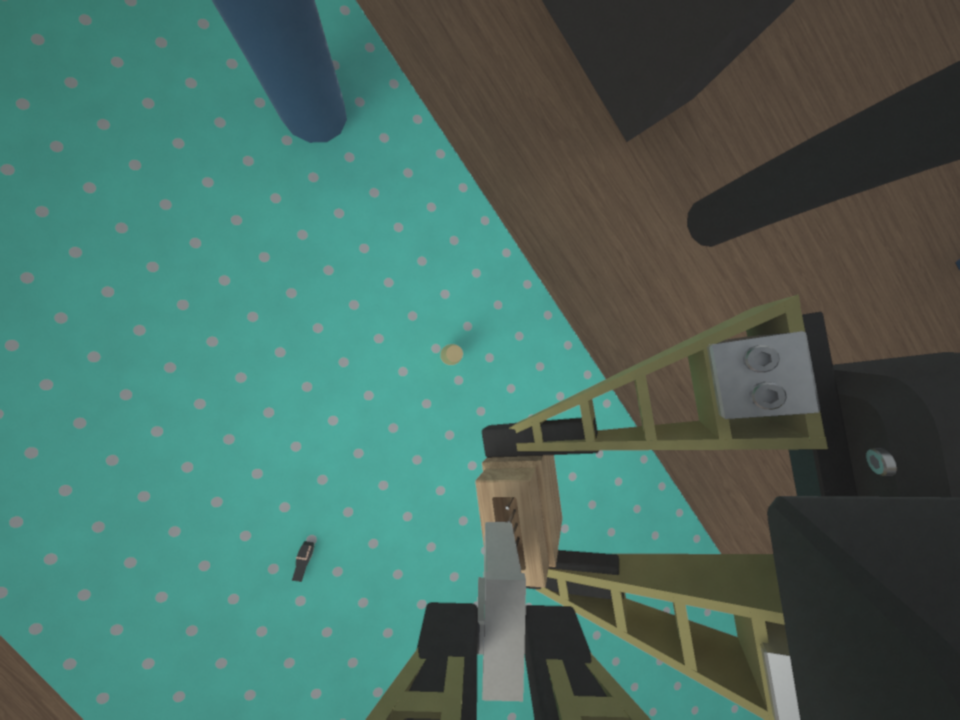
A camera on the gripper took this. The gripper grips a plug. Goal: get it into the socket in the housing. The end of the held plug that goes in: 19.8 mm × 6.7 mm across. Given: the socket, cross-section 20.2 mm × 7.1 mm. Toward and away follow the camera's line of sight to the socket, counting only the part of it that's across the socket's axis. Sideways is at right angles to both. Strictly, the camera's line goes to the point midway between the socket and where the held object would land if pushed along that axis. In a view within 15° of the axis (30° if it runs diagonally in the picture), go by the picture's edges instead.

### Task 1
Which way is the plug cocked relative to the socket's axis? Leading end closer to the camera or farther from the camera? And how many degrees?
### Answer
farther, 9°
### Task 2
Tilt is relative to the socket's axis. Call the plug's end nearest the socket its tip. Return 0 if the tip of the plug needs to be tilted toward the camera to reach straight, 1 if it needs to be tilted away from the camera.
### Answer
0
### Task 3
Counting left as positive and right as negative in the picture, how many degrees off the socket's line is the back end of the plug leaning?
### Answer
-16°
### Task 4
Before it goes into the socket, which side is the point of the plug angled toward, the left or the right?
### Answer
It's angled toward the left.
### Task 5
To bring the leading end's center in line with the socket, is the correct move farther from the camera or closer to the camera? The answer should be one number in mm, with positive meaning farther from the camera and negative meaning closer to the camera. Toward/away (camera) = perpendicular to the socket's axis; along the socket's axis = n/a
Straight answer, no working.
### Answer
-2.2
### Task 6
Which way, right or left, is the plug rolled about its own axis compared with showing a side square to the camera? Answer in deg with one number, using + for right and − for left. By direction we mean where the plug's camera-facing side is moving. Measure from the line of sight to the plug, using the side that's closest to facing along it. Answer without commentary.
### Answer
+7
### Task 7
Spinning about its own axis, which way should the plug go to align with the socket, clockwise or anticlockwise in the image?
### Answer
It should go anticlockwise.
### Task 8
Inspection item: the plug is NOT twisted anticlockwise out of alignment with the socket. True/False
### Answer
True
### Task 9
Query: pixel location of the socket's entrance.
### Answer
(508, 533)
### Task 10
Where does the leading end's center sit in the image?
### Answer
(497, 561)
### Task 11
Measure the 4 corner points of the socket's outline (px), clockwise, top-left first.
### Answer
(491, 496), (516, 496), (526, 570), (501, 568)
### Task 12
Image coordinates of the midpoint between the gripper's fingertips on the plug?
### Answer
(499, 622)
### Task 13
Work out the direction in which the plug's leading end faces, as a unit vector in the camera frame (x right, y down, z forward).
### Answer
[0.00, 0.01, 1.00]
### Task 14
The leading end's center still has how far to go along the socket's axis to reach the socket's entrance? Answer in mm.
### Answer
9.5 mm
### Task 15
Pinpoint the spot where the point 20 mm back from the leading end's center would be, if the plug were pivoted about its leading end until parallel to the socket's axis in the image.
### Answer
(469, 626)
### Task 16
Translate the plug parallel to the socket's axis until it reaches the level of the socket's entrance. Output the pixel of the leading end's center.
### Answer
(506, 540)
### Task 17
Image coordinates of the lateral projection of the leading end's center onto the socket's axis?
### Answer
(499, 553)
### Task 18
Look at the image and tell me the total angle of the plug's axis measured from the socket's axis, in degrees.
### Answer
18°
